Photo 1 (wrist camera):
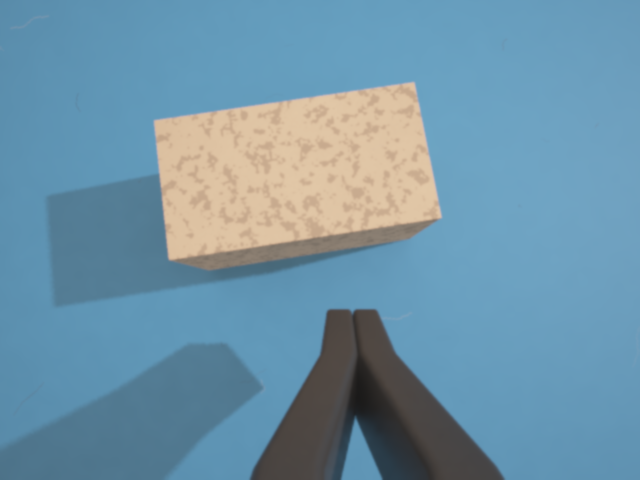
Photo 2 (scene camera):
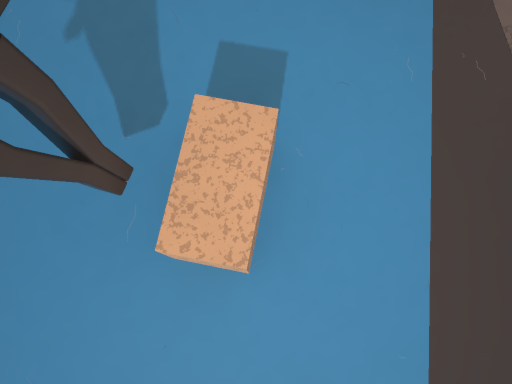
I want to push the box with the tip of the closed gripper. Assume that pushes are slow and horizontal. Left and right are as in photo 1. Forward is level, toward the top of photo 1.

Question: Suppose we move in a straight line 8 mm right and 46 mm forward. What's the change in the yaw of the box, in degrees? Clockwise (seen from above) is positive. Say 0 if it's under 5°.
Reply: -27
